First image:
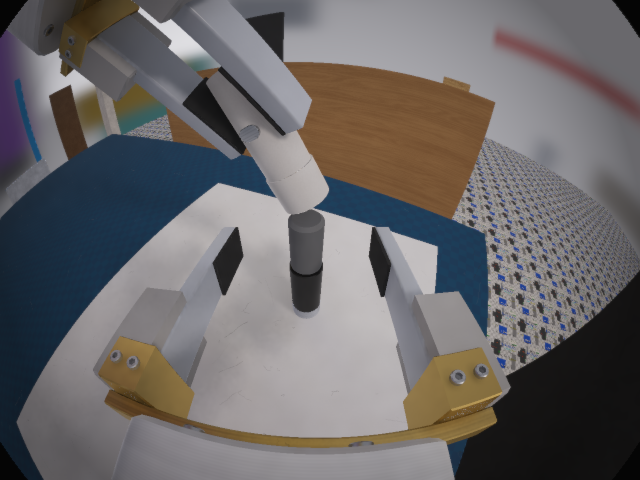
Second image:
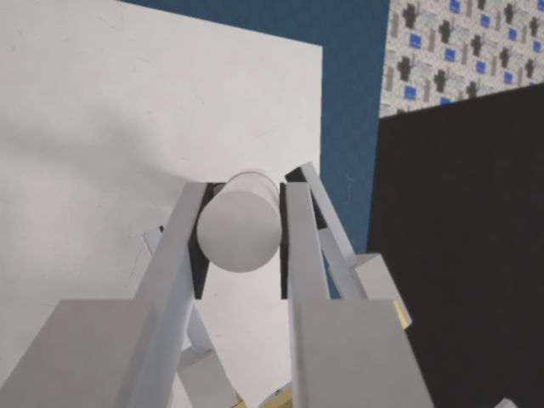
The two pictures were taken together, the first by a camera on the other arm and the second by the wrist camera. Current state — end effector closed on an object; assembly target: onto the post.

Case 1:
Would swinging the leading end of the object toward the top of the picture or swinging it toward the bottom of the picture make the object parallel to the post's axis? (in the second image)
Down

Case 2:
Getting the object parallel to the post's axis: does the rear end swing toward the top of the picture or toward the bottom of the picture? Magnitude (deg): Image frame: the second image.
Up, 9 degrees

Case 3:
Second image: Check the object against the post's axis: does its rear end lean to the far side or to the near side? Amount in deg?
Near side, 27 degrees

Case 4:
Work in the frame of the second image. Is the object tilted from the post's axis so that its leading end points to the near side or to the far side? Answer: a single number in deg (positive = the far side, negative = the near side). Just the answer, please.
27

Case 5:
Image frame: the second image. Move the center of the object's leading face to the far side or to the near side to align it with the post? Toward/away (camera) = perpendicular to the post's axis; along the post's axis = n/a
Far side

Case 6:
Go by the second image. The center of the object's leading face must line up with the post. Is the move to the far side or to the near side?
Far side
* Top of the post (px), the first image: (306, 217)
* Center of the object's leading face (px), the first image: (306, 198)
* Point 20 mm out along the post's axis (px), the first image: (306, 184)
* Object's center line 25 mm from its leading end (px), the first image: (282, 157)
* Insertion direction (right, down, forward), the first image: [-0.04, 0.72, 0.70]
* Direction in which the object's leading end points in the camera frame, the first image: [0.42, 0.69, 0.58]
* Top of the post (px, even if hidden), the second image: (249, 203)
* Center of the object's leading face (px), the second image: (252, 194)
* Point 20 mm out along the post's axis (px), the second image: (267, 205)
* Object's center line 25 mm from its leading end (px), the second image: (249, 203)
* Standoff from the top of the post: 0.85 cm
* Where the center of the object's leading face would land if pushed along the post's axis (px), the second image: (245, 194)
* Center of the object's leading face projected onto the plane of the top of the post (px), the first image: (306, 211)

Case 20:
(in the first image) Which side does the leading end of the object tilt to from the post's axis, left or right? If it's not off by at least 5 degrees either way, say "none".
Right

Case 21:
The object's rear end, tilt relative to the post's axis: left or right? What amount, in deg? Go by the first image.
Left, 28 degrees
